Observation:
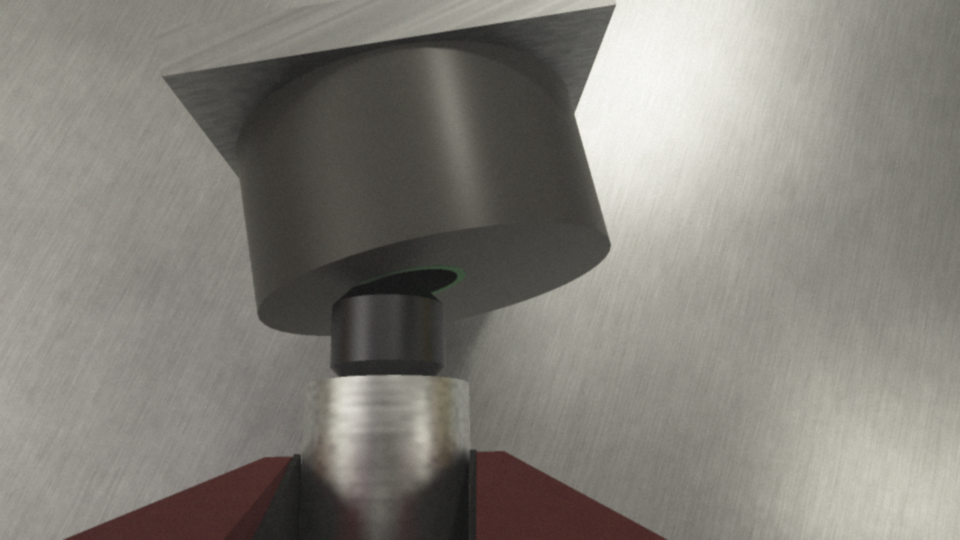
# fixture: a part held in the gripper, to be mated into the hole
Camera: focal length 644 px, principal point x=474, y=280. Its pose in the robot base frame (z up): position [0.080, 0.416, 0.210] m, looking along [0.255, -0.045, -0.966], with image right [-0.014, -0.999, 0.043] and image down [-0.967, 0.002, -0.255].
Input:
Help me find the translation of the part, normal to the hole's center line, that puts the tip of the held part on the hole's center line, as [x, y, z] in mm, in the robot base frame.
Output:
[0.5, -2.6, -7.4]

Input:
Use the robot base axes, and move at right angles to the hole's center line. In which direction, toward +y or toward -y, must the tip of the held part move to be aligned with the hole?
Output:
-y

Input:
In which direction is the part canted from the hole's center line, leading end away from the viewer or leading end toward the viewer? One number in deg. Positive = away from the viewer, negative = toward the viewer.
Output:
0

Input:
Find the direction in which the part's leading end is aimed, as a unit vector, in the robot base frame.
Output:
[1.00, 0.01, -0.01]

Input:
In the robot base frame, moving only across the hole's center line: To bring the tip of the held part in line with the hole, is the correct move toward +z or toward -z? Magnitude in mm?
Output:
-z, 7 mm

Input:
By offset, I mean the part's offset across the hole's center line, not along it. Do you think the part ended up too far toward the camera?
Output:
Yes

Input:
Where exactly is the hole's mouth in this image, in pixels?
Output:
x=406, y=285

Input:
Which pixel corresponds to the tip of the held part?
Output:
x=389, y=291

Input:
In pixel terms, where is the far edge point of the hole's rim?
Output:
x=408, y=298

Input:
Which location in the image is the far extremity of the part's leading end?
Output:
x=391, y=300

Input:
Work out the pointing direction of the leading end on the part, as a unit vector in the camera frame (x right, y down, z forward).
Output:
[-0.02, -0.96, 0.26]

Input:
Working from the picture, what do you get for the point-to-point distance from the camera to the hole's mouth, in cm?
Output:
10.6 cm

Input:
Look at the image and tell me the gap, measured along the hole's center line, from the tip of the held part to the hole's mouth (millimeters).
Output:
2 mm

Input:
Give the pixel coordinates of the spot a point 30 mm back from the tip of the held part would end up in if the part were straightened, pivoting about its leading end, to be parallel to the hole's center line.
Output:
x=427, y=496

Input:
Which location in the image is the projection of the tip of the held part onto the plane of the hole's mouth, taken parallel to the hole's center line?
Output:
x=386, y=277
